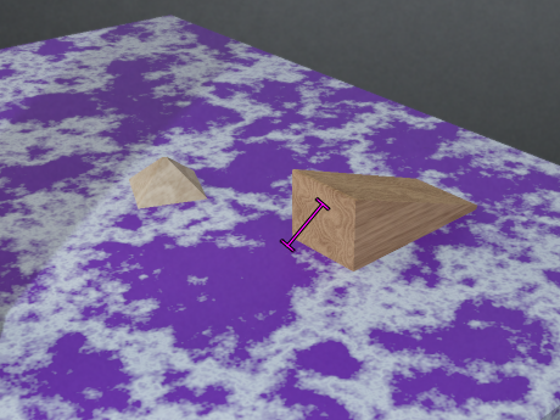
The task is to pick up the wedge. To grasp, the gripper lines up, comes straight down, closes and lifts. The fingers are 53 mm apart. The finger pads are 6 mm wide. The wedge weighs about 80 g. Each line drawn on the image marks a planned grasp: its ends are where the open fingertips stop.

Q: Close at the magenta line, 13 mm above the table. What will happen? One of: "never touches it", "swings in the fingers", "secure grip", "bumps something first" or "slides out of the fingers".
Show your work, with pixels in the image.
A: Open fingertips: (287, 245) and (322, 204)
Way in: a finger hits the wedge at (325, 172).
Answer: bumps something first
